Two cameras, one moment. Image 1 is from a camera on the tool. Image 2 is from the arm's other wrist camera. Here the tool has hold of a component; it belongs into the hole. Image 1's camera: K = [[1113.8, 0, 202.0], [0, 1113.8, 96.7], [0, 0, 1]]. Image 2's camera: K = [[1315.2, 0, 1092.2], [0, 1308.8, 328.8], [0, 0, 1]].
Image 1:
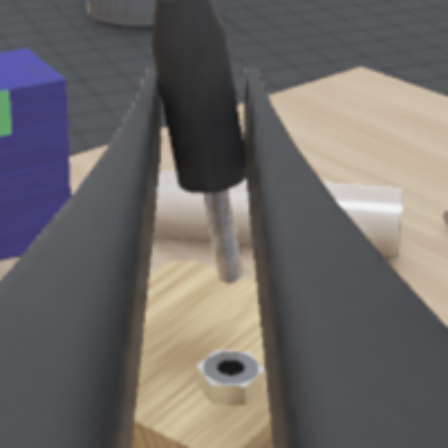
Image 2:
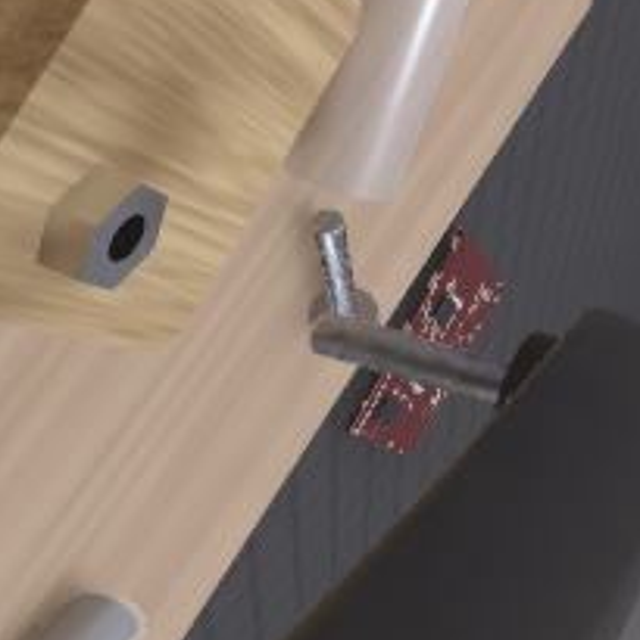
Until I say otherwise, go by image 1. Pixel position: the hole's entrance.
(230,367)
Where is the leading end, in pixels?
(231,279)
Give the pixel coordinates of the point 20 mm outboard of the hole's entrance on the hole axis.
(232,260)
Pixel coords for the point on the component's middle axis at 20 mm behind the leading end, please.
(211,165)
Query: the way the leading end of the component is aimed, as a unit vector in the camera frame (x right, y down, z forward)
[0.16, 0.92, 0.36]
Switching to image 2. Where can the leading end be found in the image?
(317,330)
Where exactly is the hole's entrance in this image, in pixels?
(126,238)
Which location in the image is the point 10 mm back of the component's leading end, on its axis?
(430,362)
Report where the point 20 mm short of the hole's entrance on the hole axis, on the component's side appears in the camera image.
(353,333)
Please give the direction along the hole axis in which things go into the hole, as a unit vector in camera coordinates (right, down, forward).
[-0.89, -0.42, -0.18]
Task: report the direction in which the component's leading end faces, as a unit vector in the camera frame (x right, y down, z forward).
[-0.95, -0.29, -0.11]
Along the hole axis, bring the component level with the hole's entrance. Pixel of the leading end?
(112,245)
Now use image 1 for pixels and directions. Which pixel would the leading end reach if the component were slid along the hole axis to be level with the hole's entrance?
(230,374)
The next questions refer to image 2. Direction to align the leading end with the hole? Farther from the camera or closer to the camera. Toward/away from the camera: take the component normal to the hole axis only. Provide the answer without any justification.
Farther
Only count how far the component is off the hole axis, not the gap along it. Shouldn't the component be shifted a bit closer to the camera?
No
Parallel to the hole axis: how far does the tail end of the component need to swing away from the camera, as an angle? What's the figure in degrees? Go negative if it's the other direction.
6
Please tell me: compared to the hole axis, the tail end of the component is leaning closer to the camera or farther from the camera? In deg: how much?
6° closer
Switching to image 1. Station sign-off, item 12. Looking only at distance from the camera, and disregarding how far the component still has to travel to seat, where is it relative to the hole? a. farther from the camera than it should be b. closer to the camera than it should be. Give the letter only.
b
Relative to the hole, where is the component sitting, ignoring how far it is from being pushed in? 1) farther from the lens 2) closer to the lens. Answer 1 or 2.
2
